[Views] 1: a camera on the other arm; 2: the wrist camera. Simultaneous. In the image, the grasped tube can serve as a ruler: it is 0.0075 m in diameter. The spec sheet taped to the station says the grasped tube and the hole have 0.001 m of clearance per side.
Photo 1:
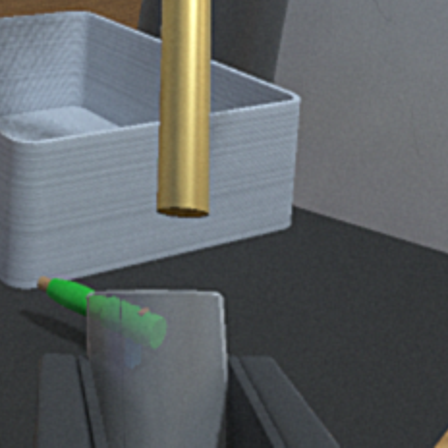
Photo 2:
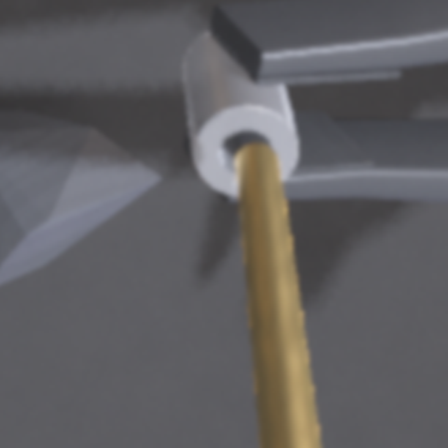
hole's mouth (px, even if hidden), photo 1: (153, 293)
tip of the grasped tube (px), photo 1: (182, 212)
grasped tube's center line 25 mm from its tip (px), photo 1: (185, 46)
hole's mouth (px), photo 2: (245, 152)
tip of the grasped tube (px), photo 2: (257, 163)
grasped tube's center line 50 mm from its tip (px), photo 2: (275, 319)
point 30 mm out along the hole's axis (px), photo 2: (263, 249)
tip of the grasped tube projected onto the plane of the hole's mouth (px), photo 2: (250, 130)
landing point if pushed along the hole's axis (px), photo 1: (186, 294)

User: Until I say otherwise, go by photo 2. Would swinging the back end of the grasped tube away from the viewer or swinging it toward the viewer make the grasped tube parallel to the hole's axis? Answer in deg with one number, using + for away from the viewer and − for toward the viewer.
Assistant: 6

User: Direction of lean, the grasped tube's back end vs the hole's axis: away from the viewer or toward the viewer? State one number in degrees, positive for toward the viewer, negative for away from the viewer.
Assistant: 6

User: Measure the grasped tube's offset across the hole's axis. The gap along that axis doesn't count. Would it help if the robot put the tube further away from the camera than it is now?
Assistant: Yes

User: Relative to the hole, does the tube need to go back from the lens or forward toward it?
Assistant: Back from the lens, 4 mm.
